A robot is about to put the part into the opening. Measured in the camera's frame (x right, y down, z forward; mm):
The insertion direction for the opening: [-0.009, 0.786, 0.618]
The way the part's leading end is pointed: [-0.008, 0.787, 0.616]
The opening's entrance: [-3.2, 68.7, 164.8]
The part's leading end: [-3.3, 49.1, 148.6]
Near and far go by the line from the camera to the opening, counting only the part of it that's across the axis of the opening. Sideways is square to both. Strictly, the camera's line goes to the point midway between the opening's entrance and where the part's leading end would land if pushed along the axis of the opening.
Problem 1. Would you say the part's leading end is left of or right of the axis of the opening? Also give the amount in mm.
0.3 mm left
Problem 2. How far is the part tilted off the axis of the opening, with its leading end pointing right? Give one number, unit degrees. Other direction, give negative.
0
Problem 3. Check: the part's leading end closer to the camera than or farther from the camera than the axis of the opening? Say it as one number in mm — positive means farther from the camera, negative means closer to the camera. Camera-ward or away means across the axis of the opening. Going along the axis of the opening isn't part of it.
-0.6
